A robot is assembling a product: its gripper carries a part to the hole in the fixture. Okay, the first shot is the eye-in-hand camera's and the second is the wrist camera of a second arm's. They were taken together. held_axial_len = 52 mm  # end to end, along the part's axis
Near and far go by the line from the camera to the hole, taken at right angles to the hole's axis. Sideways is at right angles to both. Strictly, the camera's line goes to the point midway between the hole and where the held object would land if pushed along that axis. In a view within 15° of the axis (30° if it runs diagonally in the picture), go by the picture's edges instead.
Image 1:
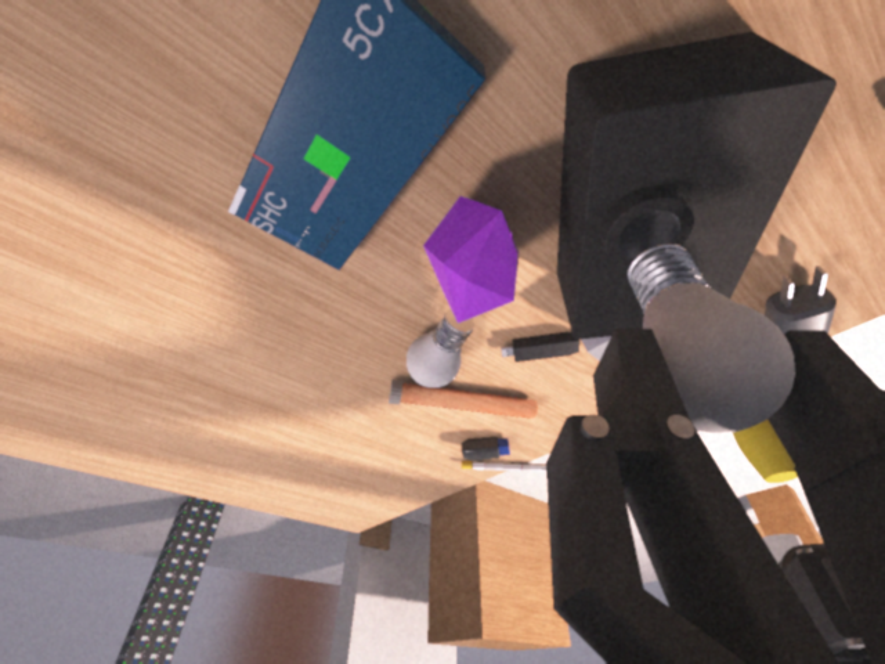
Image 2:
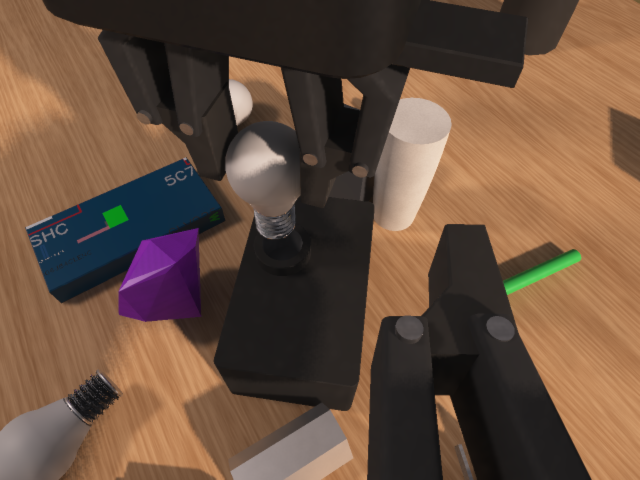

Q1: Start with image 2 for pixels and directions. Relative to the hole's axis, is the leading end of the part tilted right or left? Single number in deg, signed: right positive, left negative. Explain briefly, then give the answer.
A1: Leading end at (276, 224)
50 mm back along its center line: (265, 136)
If it were straight, that would be at (265, 136)
The difference has a component of 0.0 px left
At about 3.02 px/mm, that's 0.0 / 3.02 = 0.0 mm
Its rear end leans asin(0.0 / 50) = 0° that way
So: 0

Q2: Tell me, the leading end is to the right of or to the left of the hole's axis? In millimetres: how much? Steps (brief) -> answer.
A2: Leading end at (276, 224), hole at (282, 243)
Gap along the axis ≈ 14.3 mm
Pushed straight in, it lands at (278, 242)
Its miss has a component of 4.0 px left
Scale that way ≈ 2.21 px/mm
Offset = 4.0 / 2.21 = 1.8 mm
So: 1.8 mm left

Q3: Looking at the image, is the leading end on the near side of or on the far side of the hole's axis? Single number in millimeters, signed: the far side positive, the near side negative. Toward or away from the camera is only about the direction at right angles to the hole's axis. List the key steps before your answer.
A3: Image 2: leading end at (276, 224), hole at (282, 243)
Image 1: leading end at (657, 265), hole at (648, 236)
Let g be the gap along the axis, d the offset away from image 2's camera, and s the offset to the right in image 2
s ≈ -1.8 mm
In image 2 it looks 8.4 mm out along the axis: 0.55 g + 0.84 d + 0.01 s = 8.4
In image 1 it looks 8.9 mm out along the axis: 0.68 g - 0.72 d + 0.17 s = 8.9
Solving: g = 14.3 mm, d = 0.7 mm
So: 0.7
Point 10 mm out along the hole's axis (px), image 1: (659, 256)
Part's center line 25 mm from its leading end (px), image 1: (690, 330)
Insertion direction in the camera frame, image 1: [0.01, -0.76, 0.65]
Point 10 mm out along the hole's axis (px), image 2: (281, 230)
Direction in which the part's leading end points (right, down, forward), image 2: [-0.01, 0.56, 0.83]
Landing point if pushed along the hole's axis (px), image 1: (642, 236)
